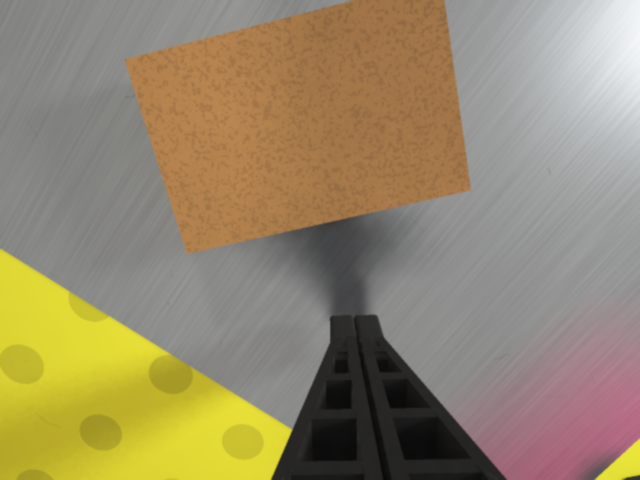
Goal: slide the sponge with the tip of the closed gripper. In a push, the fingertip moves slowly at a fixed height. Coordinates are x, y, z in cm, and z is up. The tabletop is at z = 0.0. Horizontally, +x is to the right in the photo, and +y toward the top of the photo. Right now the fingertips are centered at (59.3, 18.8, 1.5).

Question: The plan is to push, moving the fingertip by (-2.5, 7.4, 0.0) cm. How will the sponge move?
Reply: It slides, and turns clockwise by about 15° (seen from above).

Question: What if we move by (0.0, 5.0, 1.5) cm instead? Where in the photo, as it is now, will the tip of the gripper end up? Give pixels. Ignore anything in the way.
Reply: (360, 208)

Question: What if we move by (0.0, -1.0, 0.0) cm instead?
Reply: (353, 360)
